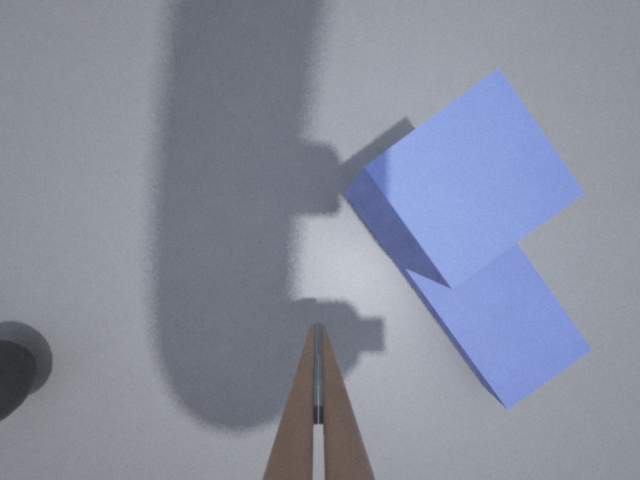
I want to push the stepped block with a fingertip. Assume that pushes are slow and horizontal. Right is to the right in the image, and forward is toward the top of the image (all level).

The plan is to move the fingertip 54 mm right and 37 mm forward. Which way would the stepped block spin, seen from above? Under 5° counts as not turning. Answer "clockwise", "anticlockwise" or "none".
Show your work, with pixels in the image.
The push goes from [317, 329] to [446, 242].
In the image, it goes mostly right.
The center of mass is at [453, 235].
The push's line passes through the center of mass.
Pushing right, through the center of mass, slides it with almost no turn.
Answer: none

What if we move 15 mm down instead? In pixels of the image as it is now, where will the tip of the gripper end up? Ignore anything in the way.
[317, 318]
